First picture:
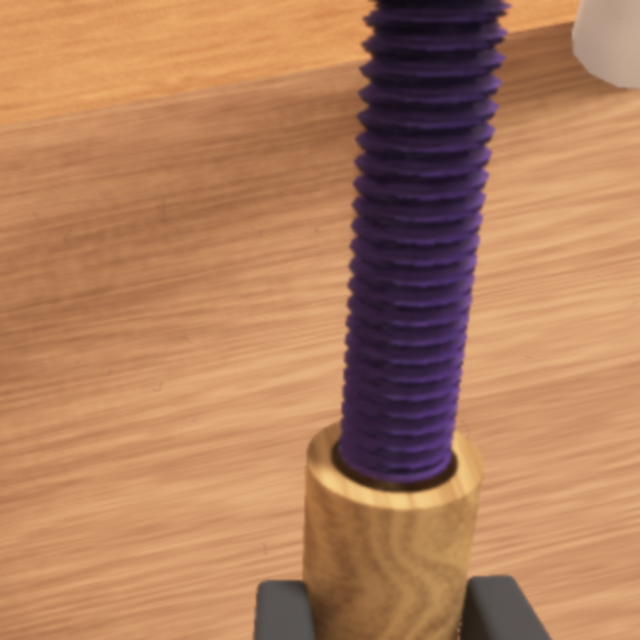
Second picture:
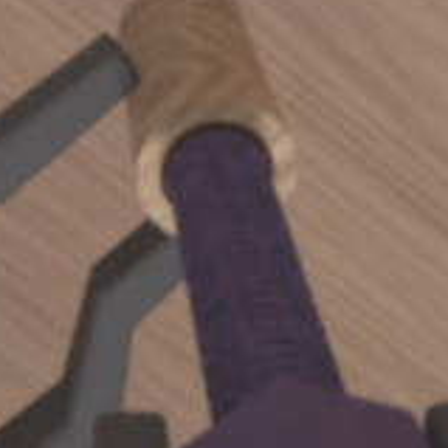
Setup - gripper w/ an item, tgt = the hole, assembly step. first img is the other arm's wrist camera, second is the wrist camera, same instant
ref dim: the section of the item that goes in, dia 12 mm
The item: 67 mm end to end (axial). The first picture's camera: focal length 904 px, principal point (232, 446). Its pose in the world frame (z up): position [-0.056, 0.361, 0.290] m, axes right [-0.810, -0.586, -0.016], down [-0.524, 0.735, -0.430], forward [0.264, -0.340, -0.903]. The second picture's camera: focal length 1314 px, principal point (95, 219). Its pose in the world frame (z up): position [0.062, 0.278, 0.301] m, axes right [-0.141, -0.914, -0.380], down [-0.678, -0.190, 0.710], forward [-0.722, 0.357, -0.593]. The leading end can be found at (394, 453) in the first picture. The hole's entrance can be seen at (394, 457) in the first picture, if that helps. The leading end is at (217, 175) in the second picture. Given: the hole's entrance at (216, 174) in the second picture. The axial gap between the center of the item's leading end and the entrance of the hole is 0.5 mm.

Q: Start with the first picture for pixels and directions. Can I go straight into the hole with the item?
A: Yes. It's lined up and straight, so push it straight in.
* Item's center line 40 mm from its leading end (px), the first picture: (432, 42)
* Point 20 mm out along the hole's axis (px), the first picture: (410, 278)
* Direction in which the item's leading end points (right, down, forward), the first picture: [0.02, 0.85, 0.53]
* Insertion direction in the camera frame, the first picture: [0.02, 0.85, 0.53]
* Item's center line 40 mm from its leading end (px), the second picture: (269, 375)
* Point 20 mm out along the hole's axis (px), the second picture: (239, 259)
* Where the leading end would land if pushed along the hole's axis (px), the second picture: (216, 174)
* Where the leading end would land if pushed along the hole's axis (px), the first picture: (394, 457)
